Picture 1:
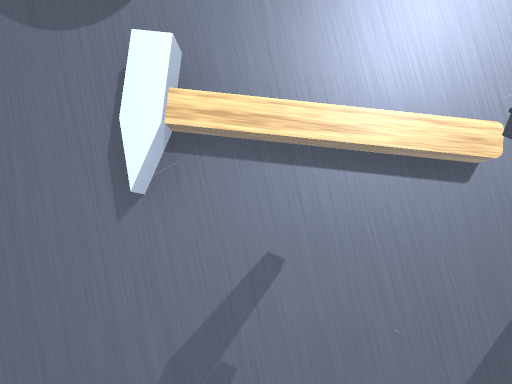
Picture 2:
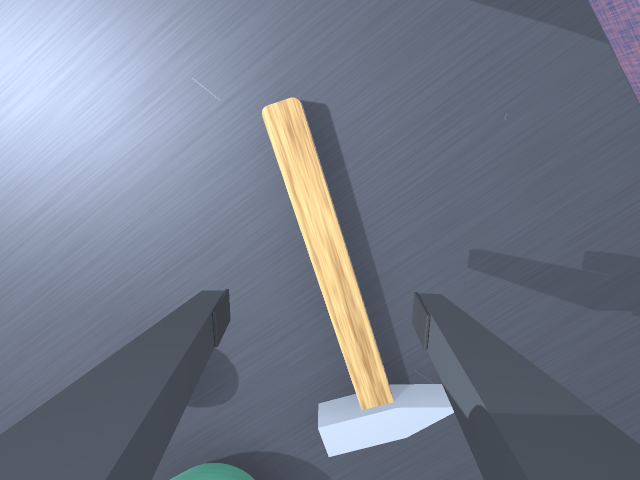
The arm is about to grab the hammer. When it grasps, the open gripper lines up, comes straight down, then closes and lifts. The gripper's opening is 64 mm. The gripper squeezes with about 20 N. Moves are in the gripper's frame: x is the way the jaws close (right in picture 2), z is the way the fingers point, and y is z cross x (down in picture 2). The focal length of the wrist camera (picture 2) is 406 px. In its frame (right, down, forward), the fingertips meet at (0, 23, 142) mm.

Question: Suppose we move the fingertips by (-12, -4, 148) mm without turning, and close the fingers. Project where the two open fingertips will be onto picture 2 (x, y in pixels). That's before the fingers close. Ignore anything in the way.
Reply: (259, 209) and (351, 210)

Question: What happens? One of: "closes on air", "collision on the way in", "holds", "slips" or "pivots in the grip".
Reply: pivots in the grip

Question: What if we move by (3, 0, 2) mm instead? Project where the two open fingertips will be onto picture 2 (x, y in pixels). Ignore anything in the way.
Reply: (238, 302) and (418, 305)

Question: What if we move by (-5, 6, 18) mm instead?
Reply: (228, 298) and (389, 301)

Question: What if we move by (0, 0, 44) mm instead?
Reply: (251, 263) and (392, 265)

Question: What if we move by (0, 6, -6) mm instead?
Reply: (226, 328) and (415, 331)

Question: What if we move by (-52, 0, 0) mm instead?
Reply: (82, 302) and (264, 305)

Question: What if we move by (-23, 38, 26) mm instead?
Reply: (193, 359) and (340, 362)

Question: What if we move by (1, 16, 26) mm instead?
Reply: (247, 313) and (398, 316)

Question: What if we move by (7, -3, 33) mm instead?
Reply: (263, 266) and (413, 268)
